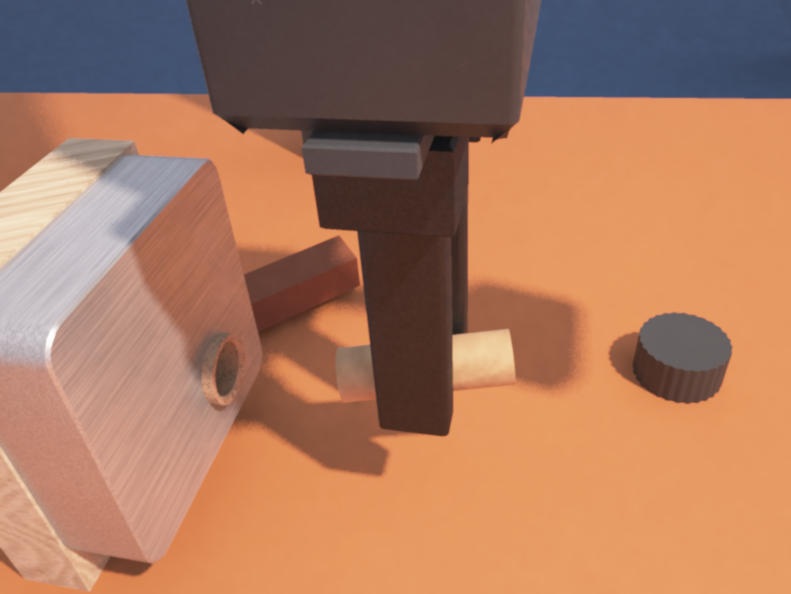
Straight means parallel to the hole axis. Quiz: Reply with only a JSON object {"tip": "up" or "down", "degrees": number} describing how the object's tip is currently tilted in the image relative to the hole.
{"tip": "down", "degrees": 12}

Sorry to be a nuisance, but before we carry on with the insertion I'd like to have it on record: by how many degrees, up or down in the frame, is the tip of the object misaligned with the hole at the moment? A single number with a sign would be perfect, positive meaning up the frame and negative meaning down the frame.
-12°

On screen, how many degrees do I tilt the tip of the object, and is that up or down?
12°, up

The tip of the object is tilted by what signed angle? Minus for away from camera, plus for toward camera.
+5°

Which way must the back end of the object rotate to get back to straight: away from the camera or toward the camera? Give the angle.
Toward the camera, 5°

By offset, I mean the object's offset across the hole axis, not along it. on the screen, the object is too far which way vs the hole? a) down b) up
b

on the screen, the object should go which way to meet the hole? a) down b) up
a

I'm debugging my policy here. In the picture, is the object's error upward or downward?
Upward
